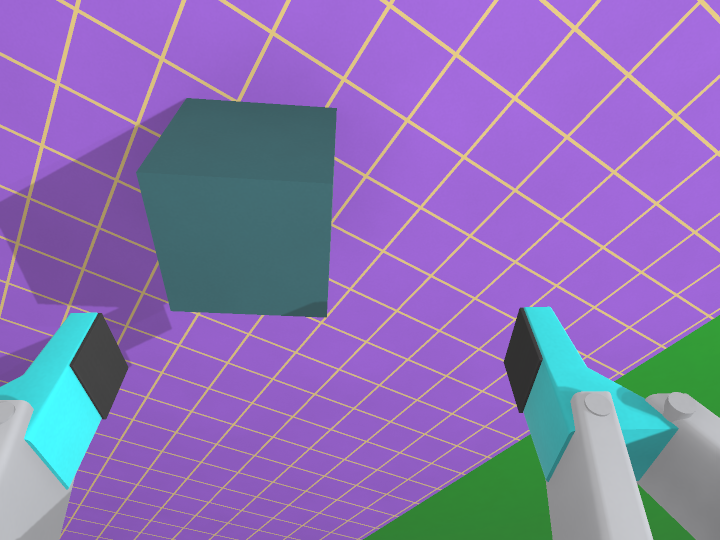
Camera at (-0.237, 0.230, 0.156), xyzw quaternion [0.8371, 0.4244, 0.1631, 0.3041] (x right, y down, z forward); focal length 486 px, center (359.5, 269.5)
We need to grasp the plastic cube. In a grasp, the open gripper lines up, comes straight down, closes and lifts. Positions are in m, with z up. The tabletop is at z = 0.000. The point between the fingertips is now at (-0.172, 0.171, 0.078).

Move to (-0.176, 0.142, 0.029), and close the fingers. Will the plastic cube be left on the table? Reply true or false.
false

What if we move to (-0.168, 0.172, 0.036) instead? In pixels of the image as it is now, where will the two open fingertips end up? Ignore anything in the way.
(181, 242) and (487, 238)

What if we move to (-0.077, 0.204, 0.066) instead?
(433, 426) and (711, 422)

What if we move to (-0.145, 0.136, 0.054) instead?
(147, 371) and (431, 367)

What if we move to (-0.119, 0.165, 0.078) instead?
(256, 443) and (568, 438)
